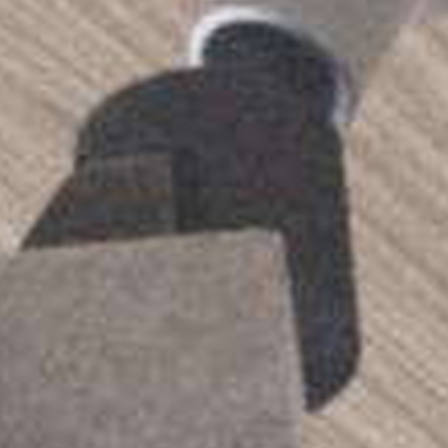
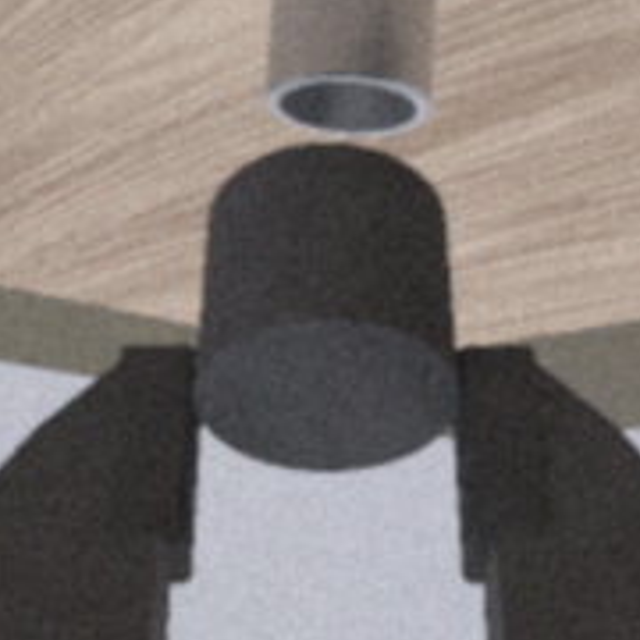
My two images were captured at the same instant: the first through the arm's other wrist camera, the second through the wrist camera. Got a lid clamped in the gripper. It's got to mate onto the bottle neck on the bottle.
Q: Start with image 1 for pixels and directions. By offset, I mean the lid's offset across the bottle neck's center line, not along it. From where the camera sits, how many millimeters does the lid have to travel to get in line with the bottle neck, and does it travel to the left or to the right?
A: 0.6 mm, to the right
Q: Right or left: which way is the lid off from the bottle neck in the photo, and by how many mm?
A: Left, 0.6 mm
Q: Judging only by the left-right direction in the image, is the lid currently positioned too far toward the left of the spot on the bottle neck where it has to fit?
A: Yes
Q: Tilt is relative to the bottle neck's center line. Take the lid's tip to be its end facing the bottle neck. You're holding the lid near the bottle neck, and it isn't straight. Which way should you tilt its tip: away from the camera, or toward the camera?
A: toward
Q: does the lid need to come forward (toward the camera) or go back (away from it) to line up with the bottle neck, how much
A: back, 1.0 mm
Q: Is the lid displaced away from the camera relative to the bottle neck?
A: No
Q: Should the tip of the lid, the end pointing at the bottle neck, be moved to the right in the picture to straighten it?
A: Yes
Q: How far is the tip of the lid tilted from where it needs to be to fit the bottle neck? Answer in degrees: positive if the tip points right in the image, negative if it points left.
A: -24°
